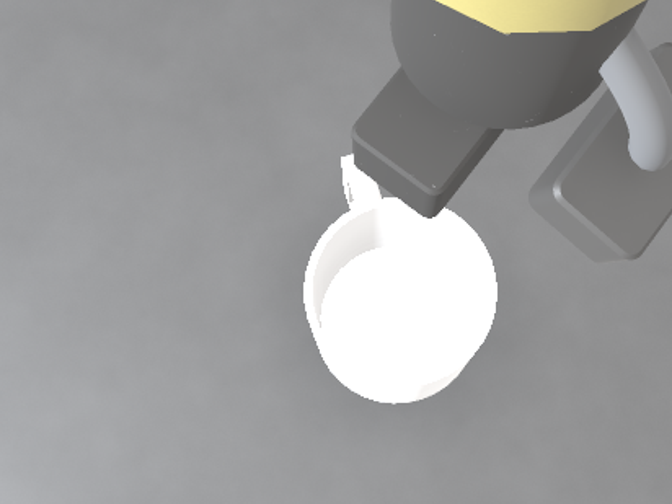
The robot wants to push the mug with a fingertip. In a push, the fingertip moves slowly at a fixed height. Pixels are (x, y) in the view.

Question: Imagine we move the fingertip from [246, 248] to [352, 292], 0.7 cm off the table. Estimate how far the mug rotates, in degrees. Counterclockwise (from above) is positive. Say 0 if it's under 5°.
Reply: 0
